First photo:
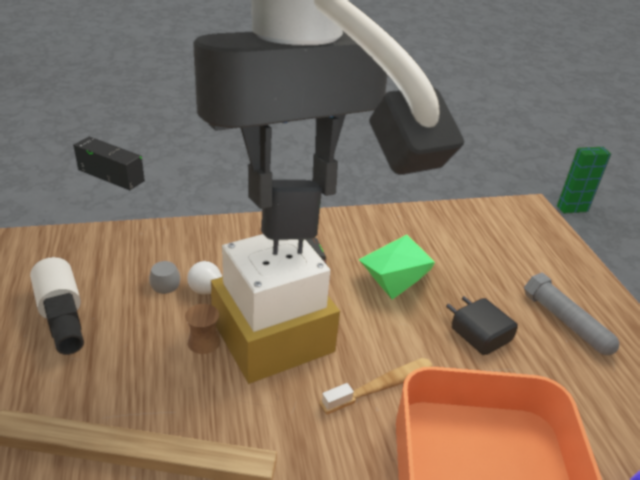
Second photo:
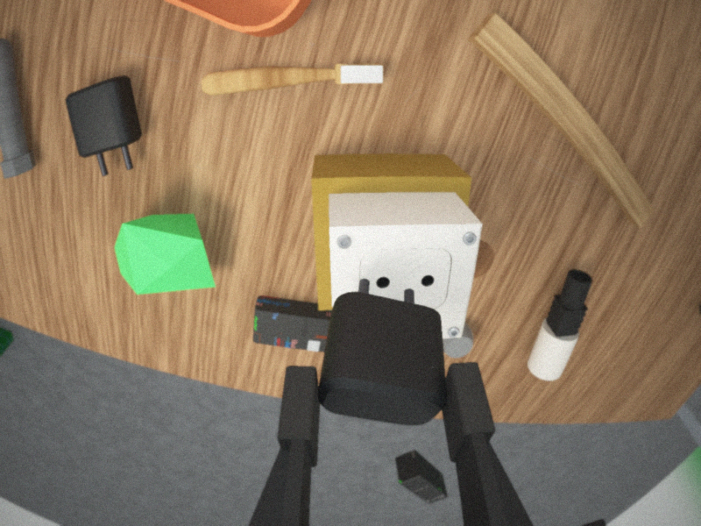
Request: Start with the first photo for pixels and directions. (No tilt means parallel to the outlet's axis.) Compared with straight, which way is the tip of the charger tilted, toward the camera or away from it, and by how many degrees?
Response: Toward the camera, 15.1°
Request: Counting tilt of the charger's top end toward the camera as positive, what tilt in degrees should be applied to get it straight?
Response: 15.1°
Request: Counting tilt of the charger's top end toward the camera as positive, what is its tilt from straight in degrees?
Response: -15.1°
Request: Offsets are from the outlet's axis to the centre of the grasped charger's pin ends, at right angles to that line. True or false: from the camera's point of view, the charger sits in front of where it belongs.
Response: False
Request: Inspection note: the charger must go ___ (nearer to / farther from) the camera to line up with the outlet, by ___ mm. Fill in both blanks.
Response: Nearer to, 4.1 mm
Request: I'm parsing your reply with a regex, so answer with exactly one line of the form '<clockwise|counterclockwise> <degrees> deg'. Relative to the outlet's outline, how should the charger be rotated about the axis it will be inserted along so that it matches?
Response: counterclockwise 13.1 deg
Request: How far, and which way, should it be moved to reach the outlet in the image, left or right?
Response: 7.1 mm left
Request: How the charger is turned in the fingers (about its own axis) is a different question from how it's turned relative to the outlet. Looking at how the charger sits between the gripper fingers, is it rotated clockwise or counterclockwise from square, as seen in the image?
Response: Clockwise
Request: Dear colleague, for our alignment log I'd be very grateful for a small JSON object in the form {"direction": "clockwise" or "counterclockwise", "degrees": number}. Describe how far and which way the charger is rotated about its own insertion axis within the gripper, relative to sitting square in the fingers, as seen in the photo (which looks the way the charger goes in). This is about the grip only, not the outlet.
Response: {"direction": "clockwise", "degrees": 12.7}
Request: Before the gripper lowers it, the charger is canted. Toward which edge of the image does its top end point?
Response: Right
